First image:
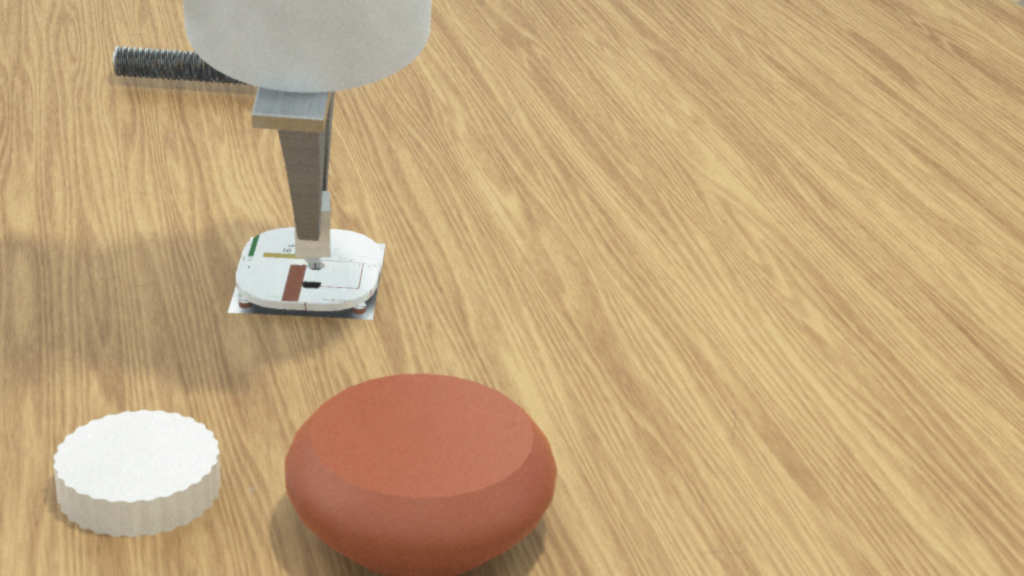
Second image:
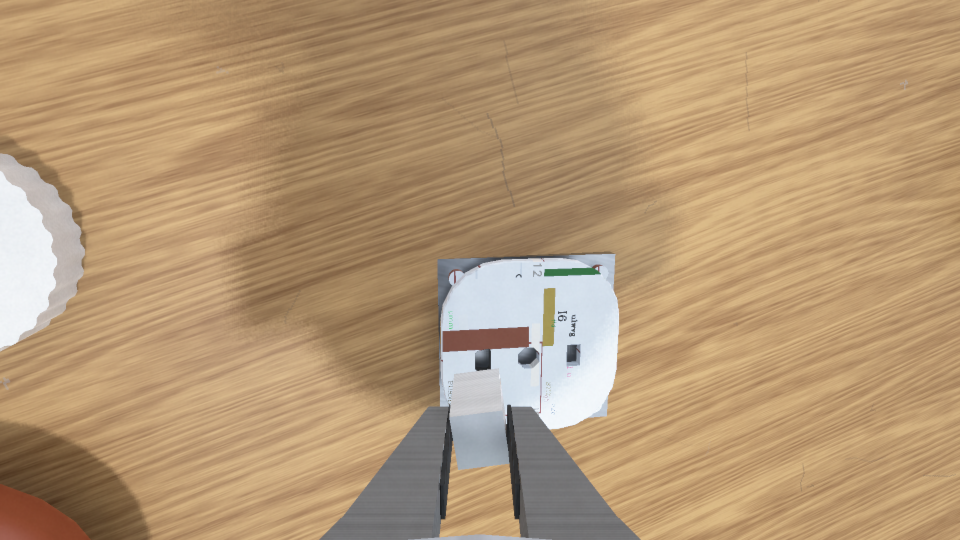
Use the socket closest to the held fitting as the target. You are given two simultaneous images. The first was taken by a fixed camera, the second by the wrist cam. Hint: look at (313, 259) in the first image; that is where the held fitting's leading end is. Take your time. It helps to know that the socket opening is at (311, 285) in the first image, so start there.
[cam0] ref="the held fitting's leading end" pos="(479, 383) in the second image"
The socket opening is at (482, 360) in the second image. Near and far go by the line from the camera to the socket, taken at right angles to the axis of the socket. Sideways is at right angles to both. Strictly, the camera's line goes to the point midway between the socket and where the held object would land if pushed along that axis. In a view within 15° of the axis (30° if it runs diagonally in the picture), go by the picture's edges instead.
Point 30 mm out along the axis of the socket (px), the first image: (309, 219)
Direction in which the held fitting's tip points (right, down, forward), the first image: [-0.07, 0.74, 0.67]

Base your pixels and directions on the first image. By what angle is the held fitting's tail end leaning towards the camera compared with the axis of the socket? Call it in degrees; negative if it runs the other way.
9

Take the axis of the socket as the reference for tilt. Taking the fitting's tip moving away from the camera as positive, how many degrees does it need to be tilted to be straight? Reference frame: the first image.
-9°
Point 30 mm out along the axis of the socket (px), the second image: (502, 405)
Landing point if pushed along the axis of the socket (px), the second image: (472, 365)
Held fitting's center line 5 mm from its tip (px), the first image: (312, 249)
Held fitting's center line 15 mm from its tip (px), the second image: (479, 410)

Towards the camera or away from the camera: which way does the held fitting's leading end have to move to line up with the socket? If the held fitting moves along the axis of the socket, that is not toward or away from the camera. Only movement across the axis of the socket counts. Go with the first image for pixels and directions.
Away
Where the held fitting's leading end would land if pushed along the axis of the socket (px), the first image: (313, 289)

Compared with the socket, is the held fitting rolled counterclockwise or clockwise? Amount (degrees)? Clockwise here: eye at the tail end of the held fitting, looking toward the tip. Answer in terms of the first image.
8° counterclockwise

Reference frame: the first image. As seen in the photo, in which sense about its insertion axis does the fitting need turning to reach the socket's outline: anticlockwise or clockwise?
clockwise
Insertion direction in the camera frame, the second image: [-0.16, -0.20, 0.97]
